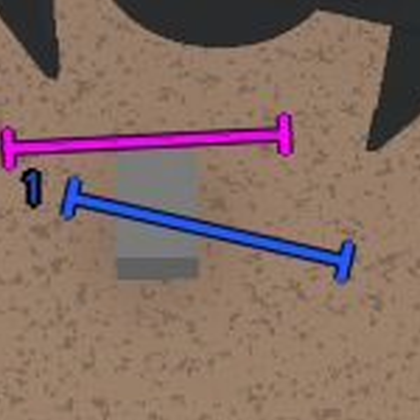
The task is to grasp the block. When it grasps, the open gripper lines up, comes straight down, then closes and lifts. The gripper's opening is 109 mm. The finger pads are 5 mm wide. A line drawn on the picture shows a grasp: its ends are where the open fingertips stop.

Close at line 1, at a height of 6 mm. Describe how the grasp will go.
It's held firmly, and lifts cleanly.
